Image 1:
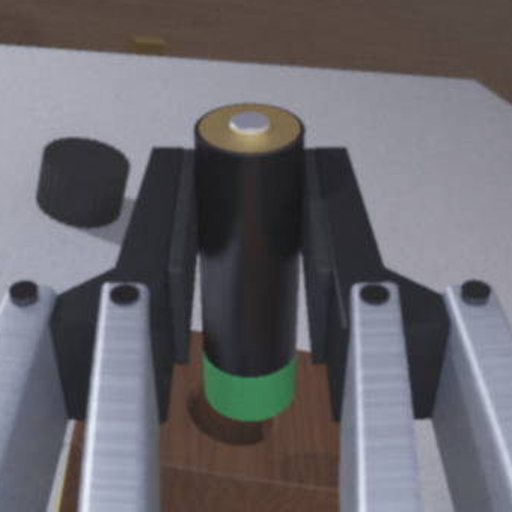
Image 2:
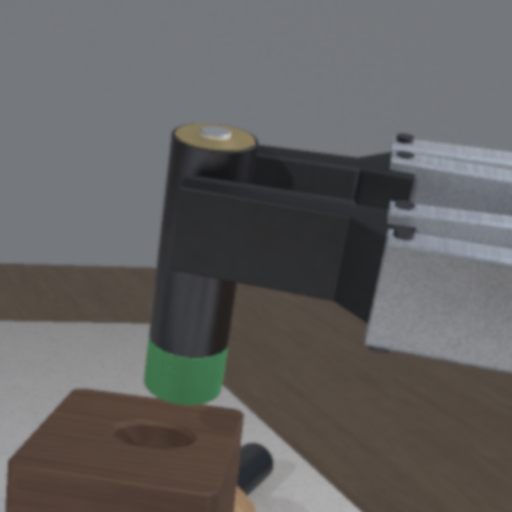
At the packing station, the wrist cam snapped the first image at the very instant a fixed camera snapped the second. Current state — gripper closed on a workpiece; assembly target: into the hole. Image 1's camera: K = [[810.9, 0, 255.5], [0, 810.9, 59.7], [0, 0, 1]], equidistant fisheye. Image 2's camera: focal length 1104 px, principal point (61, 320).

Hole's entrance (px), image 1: (233, 411)
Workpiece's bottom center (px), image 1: (249, 389)
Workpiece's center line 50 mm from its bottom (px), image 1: (249, 215)
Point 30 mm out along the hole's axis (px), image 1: (264, 322)
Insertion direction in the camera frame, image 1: [-0.25, 0.91, 0.32]
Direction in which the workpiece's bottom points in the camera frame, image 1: [0.00, 0.92, 0.39]
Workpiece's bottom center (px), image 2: (182, 385)
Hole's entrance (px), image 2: (152, 433)
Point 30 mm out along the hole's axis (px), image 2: (162, 327)
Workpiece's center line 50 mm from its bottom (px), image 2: (204, 213)
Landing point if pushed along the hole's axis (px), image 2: (177, 436)
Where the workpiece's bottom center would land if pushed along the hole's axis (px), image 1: (235, 430)

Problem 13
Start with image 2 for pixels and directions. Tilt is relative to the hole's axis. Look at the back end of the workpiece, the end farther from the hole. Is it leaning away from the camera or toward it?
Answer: Toward it

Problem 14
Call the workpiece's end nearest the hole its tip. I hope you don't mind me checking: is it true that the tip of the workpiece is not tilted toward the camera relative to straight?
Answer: Yes

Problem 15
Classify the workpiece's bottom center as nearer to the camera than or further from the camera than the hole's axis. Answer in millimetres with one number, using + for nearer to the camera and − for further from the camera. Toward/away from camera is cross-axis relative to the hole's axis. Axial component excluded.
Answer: 0.5

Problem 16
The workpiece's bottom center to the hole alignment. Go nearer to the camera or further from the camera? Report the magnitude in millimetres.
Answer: Further, 0.5 mm

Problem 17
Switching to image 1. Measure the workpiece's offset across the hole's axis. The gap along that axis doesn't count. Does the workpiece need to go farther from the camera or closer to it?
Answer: Farther from the camera, by 6.5 mm.
